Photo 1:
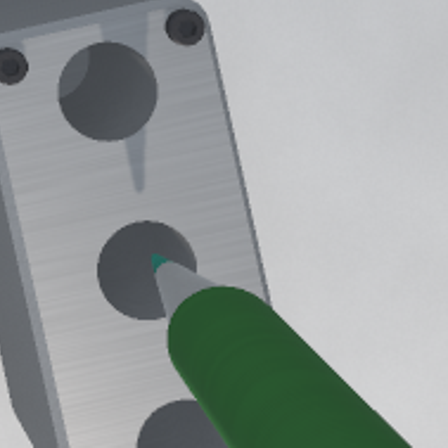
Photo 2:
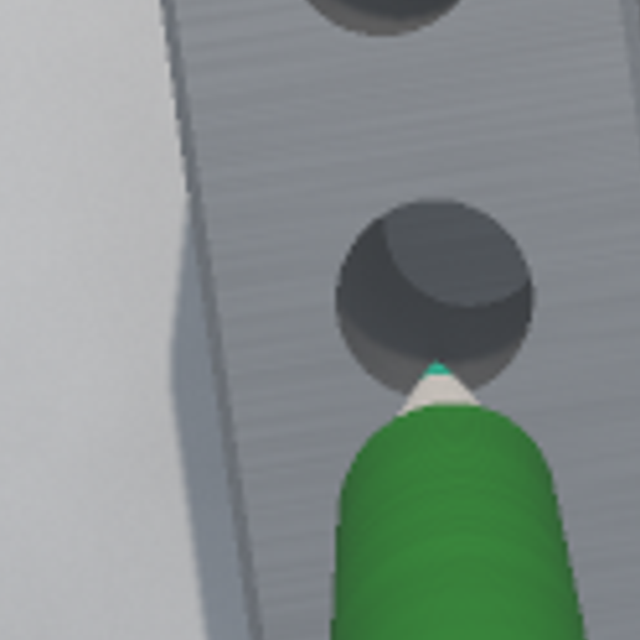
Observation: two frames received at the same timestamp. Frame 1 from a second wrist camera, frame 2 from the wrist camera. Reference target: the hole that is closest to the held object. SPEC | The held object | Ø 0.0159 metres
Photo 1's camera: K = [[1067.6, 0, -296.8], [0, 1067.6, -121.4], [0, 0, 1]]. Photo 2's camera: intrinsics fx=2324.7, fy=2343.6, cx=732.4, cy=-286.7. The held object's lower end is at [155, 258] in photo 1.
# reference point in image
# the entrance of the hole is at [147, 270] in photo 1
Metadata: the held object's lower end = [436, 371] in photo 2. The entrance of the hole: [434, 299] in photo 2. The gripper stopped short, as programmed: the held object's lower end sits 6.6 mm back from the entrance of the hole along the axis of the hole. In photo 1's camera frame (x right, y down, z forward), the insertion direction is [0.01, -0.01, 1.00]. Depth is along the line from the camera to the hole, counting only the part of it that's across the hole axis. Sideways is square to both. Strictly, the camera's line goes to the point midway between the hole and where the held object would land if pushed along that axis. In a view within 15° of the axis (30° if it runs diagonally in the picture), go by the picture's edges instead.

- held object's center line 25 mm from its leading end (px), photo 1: [203, 315]
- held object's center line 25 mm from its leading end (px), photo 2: [444, 467]
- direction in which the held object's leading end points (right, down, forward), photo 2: [-0.15, -0.02, 0.99]
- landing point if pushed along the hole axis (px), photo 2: [444, 351]
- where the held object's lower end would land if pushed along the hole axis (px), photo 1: [140, 244]

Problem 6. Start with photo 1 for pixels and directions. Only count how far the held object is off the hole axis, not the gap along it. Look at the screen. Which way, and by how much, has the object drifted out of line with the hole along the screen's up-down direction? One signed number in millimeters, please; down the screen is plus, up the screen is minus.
-4.6 mm

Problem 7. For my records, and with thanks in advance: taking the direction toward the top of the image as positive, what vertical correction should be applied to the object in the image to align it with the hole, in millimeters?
-4.6 mm

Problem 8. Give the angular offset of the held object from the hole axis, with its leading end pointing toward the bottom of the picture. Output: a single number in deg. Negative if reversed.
1

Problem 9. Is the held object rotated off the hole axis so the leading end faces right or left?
right

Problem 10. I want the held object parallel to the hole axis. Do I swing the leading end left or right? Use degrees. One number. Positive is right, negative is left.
-7
